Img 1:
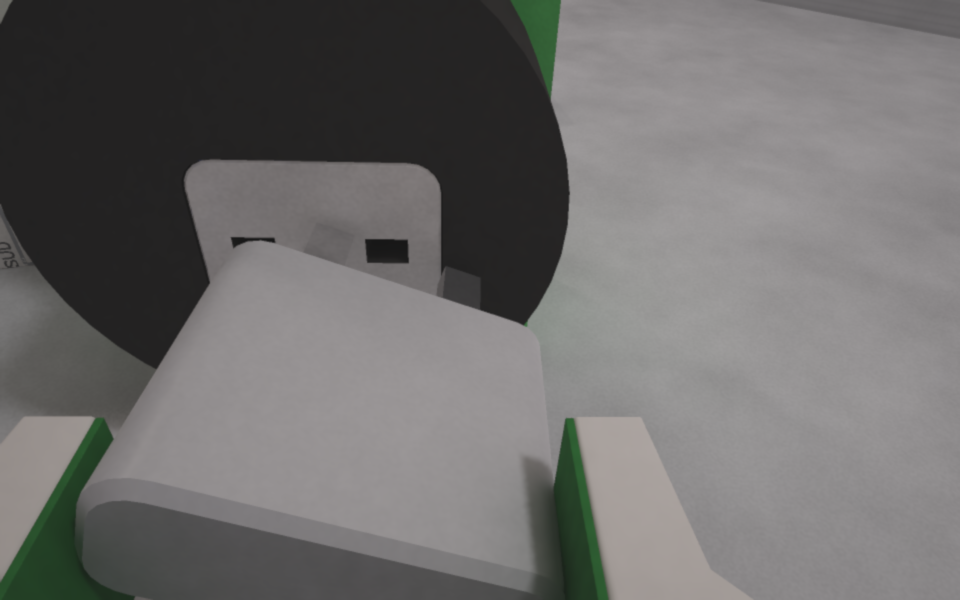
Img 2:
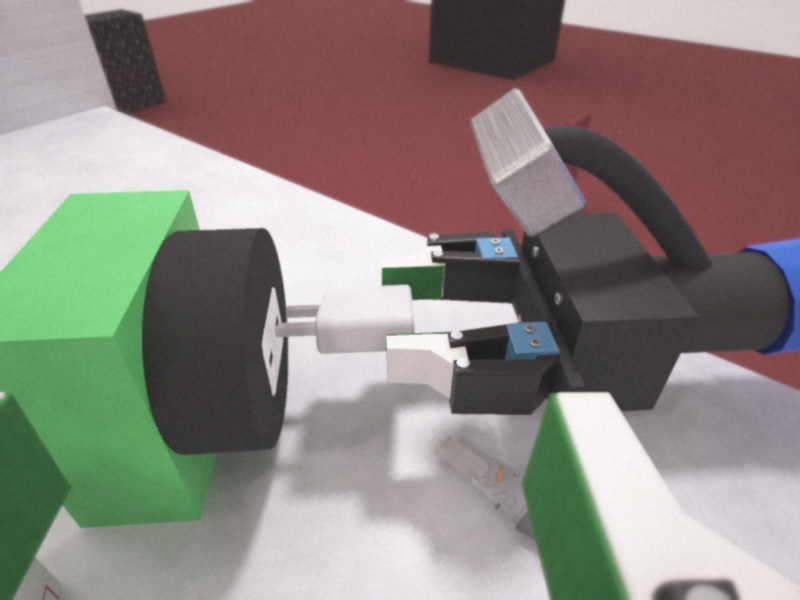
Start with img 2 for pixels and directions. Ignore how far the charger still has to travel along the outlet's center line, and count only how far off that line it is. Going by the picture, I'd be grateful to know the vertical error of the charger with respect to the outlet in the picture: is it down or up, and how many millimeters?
Up, 8.5 mm

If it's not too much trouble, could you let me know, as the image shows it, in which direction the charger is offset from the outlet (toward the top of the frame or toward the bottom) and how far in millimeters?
Toward the top of the frame, 8.5 mm

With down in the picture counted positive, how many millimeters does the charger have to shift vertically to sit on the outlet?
8.5 mm

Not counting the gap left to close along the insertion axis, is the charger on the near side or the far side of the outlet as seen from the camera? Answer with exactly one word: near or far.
far

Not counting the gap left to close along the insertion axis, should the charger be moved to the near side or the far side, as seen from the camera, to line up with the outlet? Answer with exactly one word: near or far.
near

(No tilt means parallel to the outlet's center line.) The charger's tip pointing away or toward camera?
away
